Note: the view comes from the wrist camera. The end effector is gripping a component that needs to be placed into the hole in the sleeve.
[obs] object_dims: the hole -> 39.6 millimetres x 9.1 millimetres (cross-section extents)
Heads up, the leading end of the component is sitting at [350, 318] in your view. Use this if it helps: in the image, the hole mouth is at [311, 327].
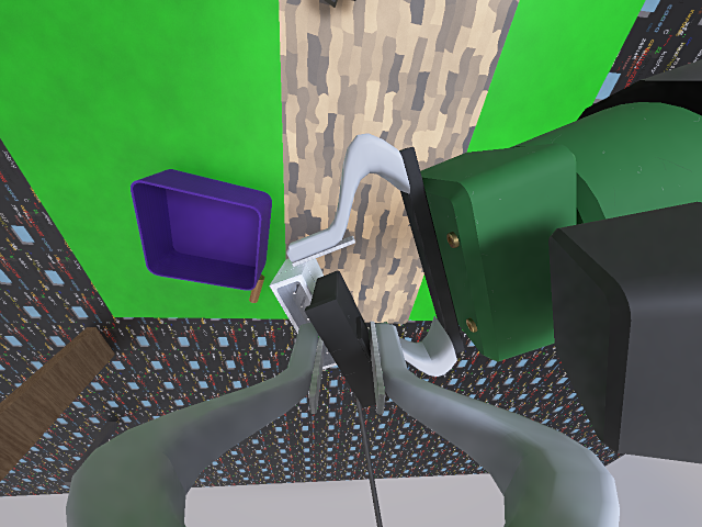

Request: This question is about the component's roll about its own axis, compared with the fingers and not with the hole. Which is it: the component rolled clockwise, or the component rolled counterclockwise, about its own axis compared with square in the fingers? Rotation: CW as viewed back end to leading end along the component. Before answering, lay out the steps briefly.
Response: Across its leading end, its midline runs from [339, 322] to [361, 314]
Square in the fingers, that would run from [338, 318] to [362, 318]
So it's rolled about 24° counterclockwise
So: counterclockwise
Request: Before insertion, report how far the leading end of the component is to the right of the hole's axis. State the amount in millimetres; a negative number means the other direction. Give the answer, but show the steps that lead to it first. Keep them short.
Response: Leading end at [350, 318], hole at [311, 327]
Gap along the axis ≈ 1.7 mm
Pushed straight in, it lands at [350, 315]
Its miss has a component of 37.6 px right
Scale that way ≈ 2.68 px/mm
Offset = 37.6 / 2.68 = 14.0 mm
So: 14.0
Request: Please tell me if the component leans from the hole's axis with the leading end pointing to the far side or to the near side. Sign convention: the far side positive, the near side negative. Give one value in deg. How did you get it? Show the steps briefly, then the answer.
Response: If it were straight, the component would be seen about 37° from end-on
It's seen about 36° from end-on
Its back end leans 37 - 36 = 1° to the near side, so its leading end points to the far side
So: 1
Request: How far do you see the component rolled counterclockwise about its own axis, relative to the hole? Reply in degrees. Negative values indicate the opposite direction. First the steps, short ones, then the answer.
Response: Across its leading end, its midline runs from [339, 322] to [361, 314]
Matched to the hole, that would run from [339, 321] to [361, 314]
So it's rolled about 2° counterclockwise
So: 2
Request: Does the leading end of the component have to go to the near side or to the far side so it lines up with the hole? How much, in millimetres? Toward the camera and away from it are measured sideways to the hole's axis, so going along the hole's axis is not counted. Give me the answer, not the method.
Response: far side, 7.4 mm
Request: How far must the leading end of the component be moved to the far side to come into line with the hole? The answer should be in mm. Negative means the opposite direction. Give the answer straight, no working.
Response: 7.4
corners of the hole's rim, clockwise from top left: [275, 288], [299, 280], [341, 361], [321, 367]
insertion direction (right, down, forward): [0.00, -0.40, 0.92]
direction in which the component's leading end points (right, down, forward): [-0.01, -0.40, 0.92]
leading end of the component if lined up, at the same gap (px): [310, 330]
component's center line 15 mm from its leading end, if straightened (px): [350, 348]
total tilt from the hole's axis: 1°
